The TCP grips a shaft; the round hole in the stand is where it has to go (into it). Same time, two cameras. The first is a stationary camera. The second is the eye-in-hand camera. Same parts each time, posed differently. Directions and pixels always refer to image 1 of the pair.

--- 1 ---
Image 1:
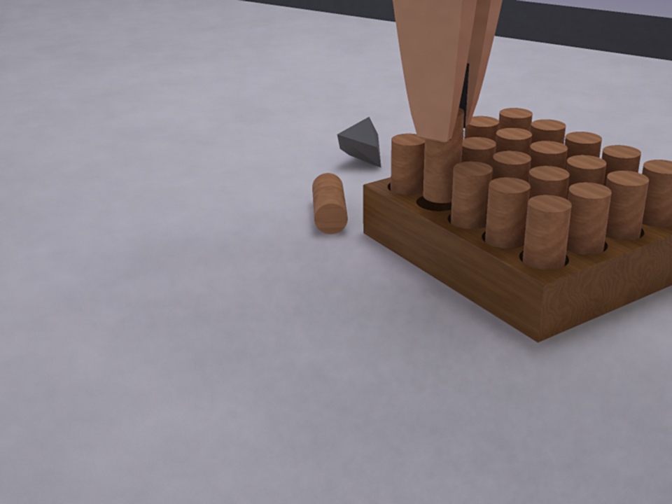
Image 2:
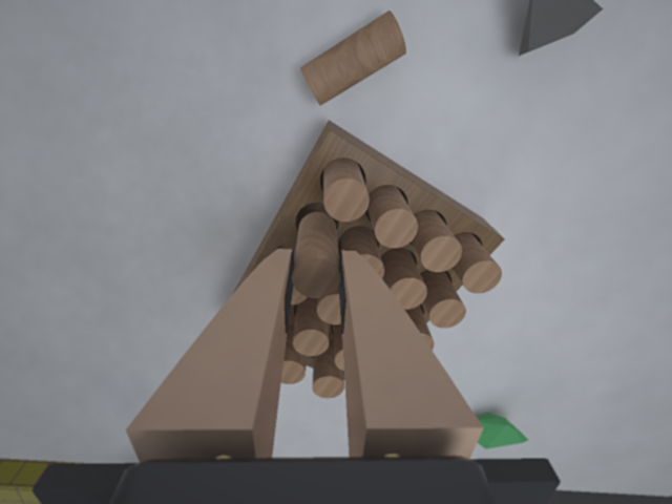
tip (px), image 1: (441, 195)

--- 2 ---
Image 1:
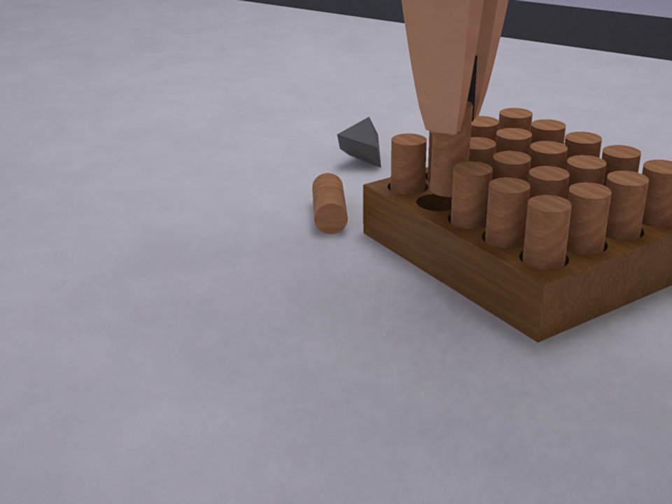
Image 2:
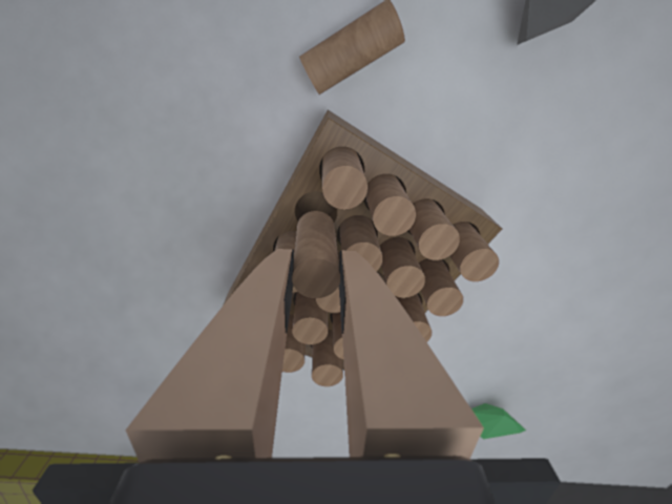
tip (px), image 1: (448, 190)
